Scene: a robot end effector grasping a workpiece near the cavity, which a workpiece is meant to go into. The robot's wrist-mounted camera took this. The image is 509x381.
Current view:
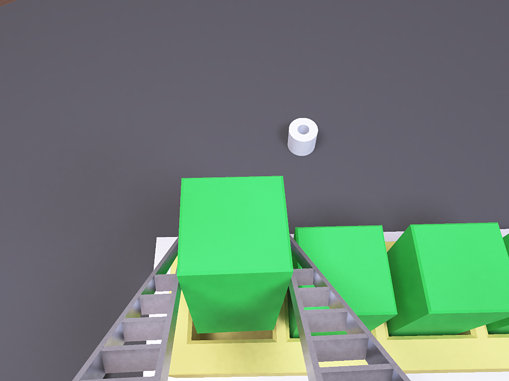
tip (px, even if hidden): (234, 294)
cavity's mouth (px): (232, 297)
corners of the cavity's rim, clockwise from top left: (194, 260), (270, 258), (272, 338), (190, 340)
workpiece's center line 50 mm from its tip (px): (234, 259)
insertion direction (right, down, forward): [0.02, 0.46, 0.89]
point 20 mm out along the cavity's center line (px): (229, 289)
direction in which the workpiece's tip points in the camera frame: [-0.04, 0.53, 0.85]
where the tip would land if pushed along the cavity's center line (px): (234, 296)
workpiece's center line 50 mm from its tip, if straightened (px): (226, 268)

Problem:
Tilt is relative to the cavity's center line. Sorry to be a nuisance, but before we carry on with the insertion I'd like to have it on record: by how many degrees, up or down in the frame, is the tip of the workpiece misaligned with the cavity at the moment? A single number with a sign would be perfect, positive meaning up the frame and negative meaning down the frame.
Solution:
-5°

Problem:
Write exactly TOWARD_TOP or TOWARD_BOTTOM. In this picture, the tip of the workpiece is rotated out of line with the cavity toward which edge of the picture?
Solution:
TOWARD_BOTTOM
